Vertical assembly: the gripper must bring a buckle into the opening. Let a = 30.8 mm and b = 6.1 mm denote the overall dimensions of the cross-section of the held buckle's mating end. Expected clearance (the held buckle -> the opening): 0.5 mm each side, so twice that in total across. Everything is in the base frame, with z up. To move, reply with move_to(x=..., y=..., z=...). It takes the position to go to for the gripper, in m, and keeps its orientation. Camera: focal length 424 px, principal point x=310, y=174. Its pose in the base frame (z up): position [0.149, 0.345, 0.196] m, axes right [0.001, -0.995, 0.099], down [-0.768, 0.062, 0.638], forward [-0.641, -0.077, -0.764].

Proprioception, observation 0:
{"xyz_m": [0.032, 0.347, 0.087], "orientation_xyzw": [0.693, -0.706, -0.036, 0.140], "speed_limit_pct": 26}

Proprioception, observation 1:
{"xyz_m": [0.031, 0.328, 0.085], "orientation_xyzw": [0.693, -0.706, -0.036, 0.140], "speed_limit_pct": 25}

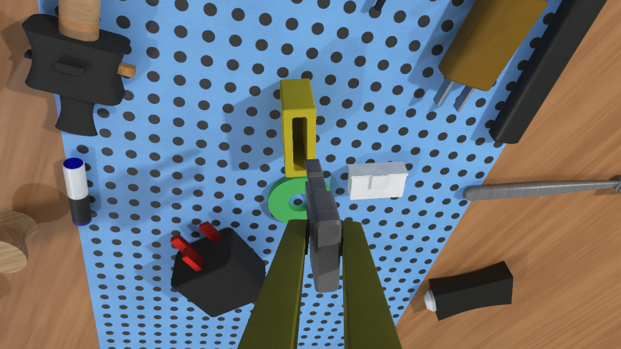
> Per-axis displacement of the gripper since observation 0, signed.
[-0.001, -0.019, -0.002]

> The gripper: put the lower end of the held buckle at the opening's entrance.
move_to(x=0.033, y=0.331, z=0.057)
